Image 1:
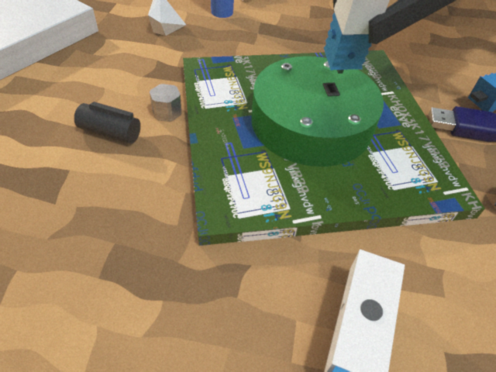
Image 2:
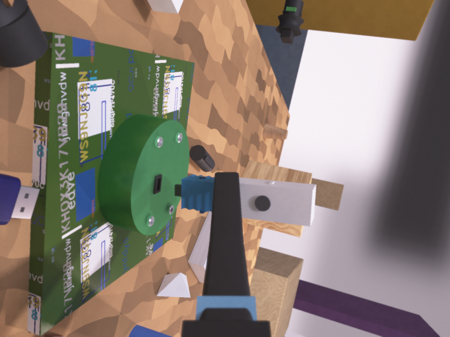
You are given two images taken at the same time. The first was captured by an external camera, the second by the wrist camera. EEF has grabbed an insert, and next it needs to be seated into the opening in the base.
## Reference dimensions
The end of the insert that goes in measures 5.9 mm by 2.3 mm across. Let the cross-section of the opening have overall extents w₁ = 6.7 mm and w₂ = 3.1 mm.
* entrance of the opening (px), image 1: (331, 88)
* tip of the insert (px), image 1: (338, 69)
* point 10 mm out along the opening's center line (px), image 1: (336, 70)
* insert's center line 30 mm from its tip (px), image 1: (357, 12)
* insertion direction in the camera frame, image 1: [-0.05, 0.64, 0.77]
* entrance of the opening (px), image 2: (158, 184)
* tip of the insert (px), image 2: (175, 189)
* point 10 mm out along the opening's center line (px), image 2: (175, 188)
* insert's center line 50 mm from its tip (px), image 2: (271, 200)
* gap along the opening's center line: 10.5 mm
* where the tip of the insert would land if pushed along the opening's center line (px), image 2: (157, 185)
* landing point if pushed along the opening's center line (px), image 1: (334, 87)

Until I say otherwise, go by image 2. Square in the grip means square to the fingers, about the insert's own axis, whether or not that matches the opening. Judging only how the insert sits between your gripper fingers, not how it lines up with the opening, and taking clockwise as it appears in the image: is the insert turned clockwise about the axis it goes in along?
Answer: Yes

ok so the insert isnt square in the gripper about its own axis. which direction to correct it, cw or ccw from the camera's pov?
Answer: ccw

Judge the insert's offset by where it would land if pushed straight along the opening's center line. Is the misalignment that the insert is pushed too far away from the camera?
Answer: No

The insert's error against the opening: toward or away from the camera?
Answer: Toward

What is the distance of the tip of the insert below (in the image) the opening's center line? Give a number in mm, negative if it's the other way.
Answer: 0.6

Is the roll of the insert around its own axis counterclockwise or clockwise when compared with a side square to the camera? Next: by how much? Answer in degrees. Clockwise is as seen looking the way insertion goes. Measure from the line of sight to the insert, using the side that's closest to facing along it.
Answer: Unclear from this view: probably between 4° clockwise and 36° counterclockwise. A closer look or another angle would help.

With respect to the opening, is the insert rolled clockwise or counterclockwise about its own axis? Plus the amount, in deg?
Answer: clockwise, 2°

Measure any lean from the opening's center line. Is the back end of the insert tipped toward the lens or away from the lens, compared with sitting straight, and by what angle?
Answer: Toward the lens, 2°

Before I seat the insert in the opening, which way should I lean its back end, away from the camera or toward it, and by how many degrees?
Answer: Away from the camera, by 2 degrees.

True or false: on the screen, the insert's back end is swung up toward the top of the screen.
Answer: True

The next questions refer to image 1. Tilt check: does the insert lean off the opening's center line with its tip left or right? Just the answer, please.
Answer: left
